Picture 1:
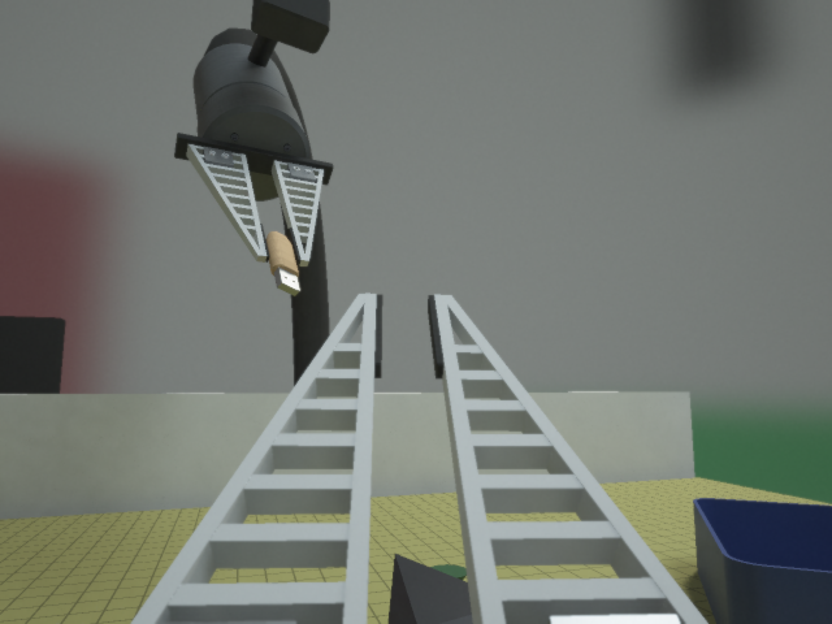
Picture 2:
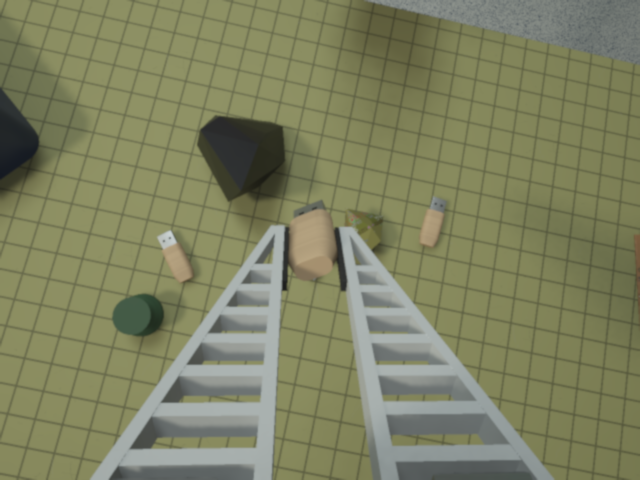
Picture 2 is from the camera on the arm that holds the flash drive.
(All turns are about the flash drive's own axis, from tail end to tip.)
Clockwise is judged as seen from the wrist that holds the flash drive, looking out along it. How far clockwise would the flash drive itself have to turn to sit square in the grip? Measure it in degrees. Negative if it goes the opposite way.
+25
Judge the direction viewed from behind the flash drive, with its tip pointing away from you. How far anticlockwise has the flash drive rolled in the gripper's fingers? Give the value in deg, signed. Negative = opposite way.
+25
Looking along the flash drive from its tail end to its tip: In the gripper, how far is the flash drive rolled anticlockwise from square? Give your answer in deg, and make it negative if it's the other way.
+25
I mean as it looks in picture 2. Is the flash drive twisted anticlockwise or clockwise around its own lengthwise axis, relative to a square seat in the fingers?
anticlockwise
